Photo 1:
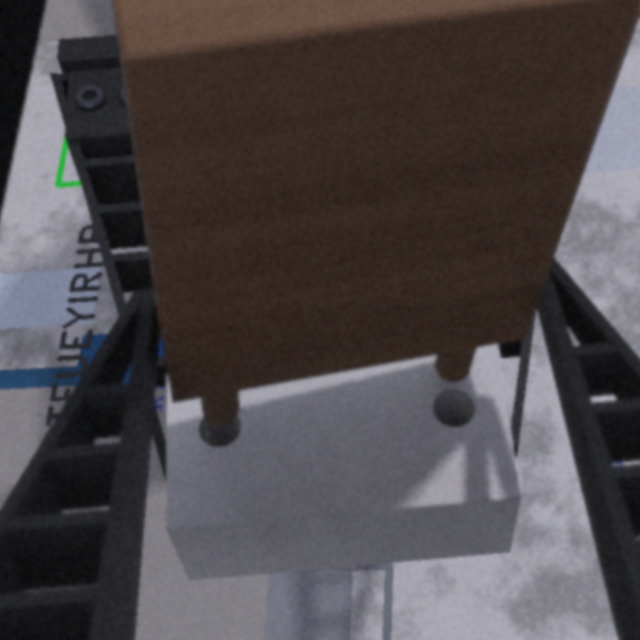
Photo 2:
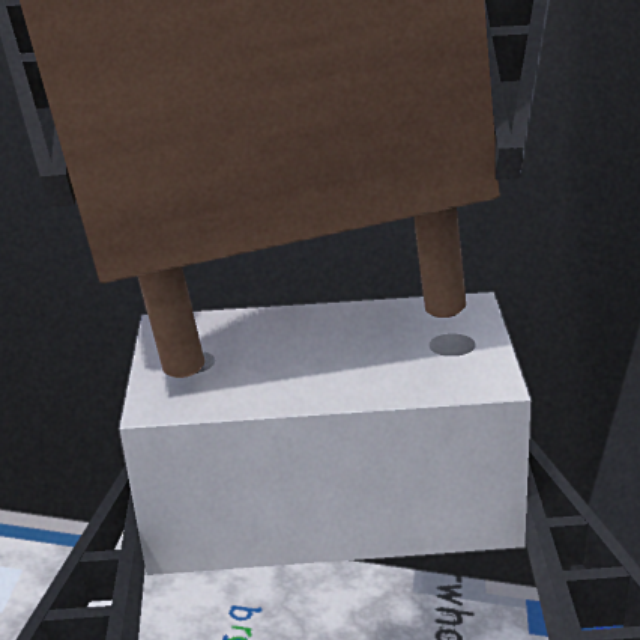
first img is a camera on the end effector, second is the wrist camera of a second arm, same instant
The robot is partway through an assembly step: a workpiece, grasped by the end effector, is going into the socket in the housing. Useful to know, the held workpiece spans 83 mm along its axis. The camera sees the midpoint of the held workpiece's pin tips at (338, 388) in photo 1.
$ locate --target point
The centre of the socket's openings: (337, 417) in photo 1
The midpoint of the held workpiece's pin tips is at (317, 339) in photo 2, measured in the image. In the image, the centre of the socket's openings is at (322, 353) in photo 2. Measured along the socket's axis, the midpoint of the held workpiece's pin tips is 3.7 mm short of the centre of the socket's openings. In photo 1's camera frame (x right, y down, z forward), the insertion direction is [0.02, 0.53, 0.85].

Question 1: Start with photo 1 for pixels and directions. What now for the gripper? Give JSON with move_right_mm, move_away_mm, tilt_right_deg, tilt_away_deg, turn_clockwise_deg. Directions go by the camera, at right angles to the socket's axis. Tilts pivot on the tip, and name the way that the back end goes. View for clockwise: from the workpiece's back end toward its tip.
{"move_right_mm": -0.6, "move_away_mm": -2.8, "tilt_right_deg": -5, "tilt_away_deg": 0, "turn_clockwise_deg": 9}

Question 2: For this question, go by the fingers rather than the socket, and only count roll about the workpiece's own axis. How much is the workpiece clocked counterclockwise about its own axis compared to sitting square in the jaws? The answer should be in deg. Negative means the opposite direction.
9
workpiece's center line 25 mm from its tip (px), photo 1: (347, 301)
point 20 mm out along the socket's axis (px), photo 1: (330, 353)
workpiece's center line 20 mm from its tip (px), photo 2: (290, 190)
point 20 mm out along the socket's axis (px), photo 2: (312, 209)
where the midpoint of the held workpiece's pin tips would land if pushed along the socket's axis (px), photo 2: (319, 364)
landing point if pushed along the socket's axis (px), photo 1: (339, 399)

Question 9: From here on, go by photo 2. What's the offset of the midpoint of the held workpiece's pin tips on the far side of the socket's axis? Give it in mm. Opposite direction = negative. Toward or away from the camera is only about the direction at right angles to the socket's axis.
-2.9

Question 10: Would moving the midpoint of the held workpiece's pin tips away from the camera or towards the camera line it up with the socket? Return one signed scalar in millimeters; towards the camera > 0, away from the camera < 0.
-2.9

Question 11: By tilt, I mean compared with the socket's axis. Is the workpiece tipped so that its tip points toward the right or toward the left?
Its tip points toward the right.

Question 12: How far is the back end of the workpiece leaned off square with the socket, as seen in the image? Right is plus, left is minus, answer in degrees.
-5°
